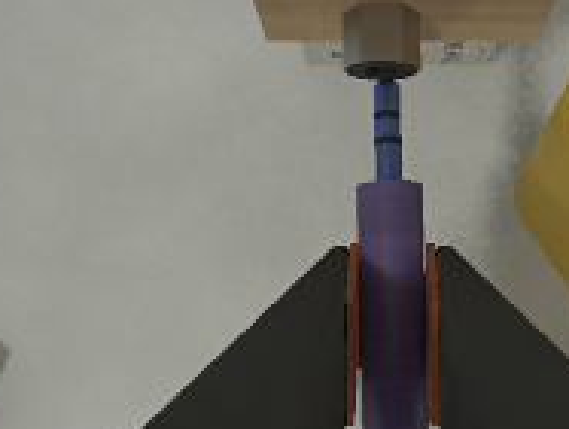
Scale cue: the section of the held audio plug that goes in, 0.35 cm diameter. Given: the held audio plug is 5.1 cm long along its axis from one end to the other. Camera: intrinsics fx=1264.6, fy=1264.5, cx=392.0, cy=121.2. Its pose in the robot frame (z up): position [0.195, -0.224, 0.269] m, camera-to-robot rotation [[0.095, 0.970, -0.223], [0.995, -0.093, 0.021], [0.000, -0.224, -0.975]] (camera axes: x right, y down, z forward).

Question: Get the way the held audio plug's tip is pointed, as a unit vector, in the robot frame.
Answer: [-1.00, 0.07, 0.00]

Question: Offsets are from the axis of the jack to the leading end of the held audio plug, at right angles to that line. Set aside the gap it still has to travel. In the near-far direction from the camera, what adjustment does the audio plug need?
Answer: Move it nearer the camera.

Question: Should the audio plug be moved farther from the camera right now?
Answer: No

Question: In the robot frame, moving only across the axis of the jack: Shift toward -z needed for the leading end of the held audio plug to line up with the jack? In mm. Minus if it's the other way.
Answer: -5.5

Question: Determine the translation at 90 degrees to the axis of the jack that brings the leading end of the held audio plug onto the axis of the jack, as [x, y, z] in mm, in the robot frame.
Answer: [-0.1, -0.6, 5.5]

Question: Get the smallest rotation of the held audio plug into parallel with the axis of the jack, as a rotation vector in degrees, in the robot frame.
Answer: [0, 0, -2]

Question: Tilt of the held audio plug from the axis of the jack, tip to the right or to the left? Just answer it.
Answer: Left

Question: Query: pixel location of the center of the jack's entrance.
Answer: x=381, y=70

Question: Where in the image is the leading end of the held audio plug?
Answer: x=386, y=82

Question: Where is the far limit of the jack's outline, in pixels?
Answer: x=381, y=74

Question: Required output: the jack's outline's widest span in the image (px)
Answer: 31 px

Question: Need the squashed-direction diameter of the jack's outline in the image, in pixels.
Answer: 8 px

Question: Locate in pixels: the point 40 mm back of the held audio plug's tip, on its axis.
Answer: x=394, y=387

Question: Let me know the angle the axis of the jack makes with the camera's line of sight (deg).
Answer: 75 degrees

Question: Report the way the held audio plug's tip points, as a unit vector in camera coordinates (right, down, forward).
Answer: [-0.03, -0.97, 0.22]

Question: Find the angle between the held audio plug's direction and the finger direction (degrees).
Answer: 65 degrees

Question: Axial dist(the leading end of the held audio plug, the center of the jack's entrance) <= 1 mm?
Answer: Yes

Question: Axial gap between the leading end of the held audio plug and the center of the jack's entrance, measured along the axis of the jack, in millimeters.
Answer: 0.1 mm

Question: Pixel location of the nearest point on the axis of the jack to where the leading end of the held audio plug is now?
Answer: x=381, y=71

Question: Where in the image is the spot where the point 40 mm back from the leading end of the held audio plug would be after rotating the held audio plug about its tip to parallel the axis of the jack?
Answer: x=385, y=387

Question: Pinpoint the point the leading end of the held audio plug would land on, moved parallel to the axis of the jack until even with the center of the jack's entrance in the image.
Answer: x=386, y=81
